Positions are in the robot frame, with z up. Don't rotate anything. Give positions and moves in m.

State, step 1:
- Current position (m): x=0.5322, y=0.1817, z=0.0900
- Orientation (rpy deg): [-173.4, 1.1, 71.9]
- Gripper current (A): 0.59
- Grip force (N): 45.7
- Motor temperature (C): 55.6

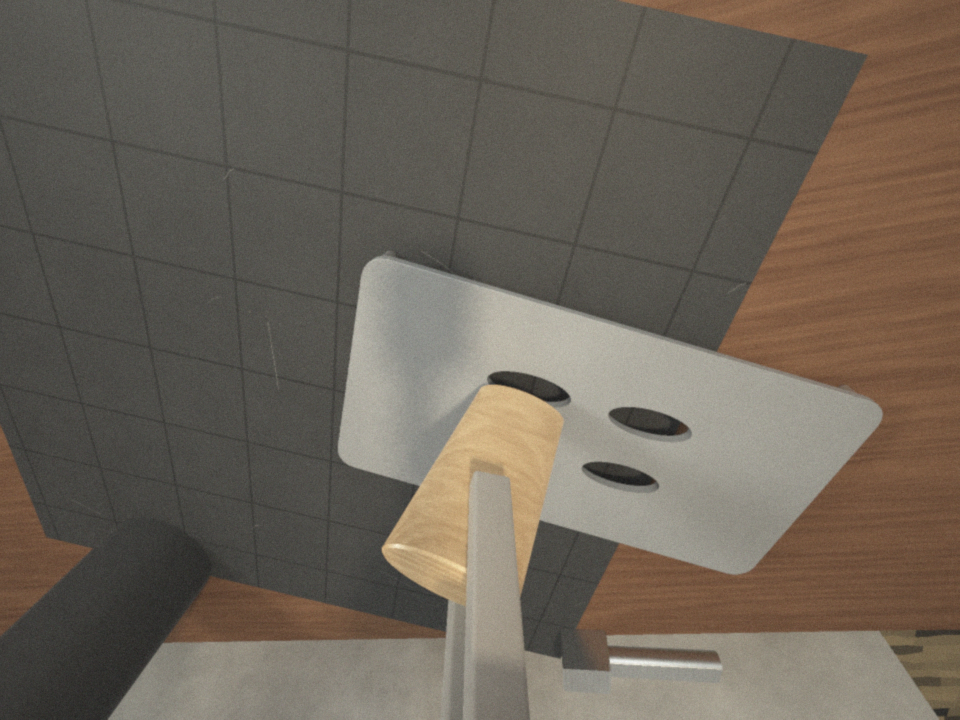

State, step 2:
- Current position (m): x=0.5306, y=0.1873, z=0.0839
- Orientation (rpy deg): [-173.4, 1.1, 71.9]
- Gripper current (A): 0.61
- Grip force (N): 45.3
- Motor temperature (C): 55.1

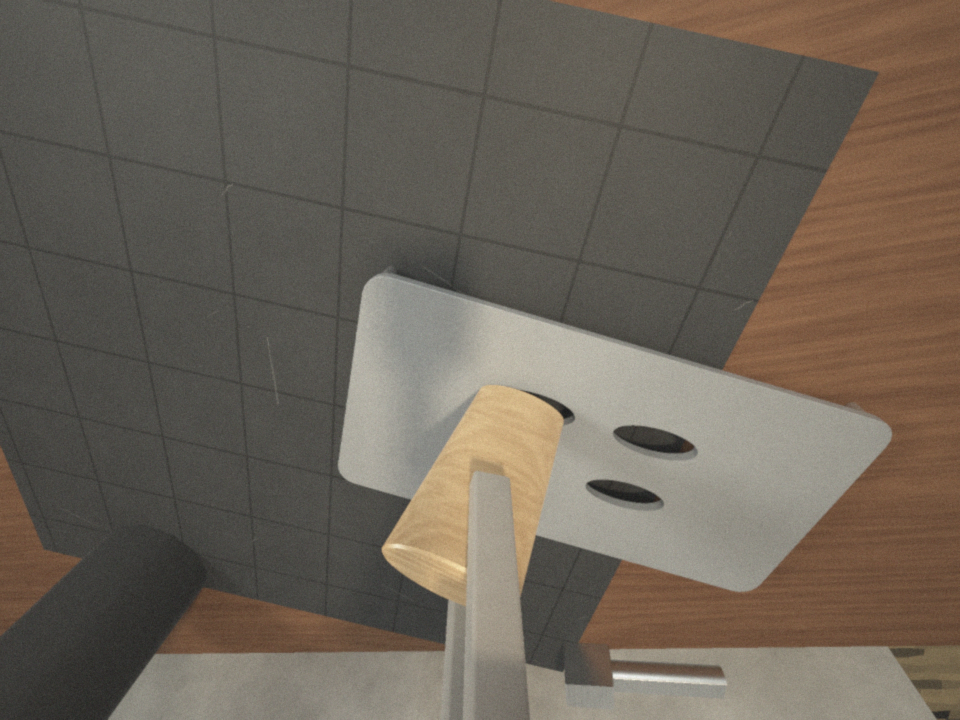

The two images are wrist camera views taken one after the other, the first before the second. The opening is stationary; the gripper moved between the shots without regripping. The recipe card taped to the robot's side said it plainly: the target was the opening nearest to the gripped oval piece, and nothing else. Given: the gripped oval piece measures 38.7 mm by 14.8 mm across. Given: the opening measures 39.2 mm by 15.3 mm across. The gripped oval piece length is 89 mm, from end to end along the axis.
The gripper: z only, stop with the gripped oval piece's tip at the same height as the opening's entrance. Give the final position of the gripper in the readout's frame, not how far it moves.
x=0.5306, y=0.1873, z=0.0803
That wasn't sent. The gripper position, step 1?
x=0.5322, y=0.1817, z=0.0900
